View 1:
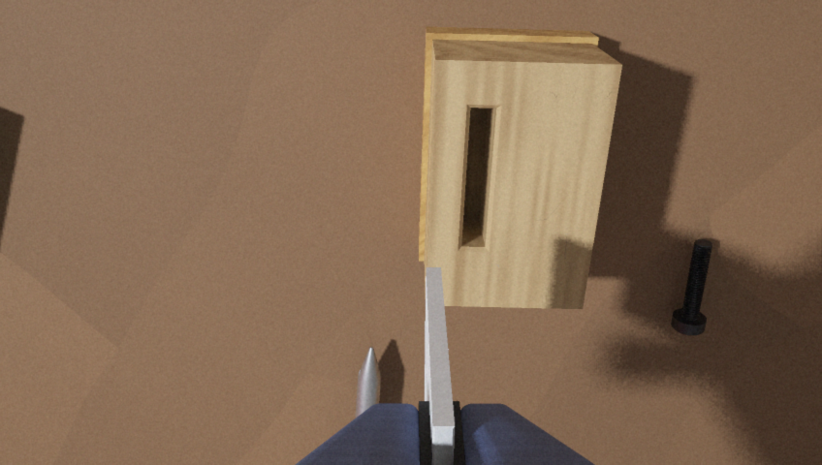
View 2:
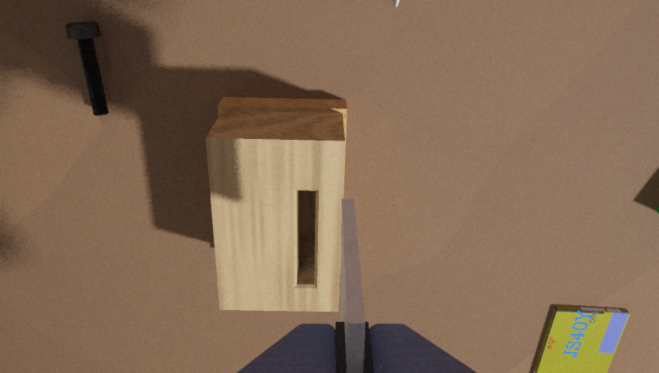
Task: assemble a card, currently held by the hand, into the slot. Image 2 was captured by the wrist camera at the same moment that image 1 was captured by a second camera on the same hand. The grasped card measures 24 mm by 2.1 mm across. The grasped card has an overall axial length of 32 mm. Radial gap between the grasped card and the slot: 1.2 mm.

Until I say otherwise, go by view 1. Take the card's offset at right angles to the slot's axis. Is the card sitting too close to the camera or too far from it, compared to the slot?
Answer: Too far
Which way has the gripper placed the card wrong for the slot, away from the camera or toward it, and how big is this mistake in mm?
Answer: Away from the camera, 12 mm.
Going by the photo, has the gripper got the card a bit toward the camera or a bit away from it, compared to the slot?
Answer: A bit away from the camera, 12 mm.
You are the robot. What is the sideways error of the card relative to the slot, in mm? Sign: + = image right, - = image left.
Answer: -11 mm
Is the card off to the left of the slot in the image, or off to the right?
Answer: It's off to the left.
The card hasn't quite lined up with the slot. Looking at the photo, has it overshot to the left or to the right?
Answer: It has overshot to the left.
